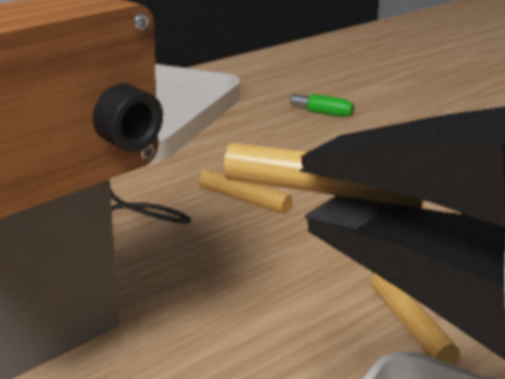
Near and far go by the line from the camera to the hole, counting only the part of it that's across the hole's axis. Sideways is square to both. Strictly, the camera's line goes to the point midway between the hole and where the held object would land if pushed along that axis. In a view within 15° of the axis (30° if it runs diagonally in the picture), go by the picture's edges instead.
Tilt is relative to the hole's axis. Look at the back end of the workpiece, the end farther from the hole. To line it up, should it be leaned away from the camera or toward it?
Toward it

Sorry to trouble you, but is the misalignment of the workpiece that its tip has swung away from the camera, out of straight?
No

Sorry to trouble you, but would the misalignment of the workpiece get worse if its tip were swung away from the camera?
No

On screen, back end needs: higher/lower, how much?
Lower, 16.5°

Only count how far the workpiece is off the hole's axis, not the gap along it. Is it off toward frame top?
Yes
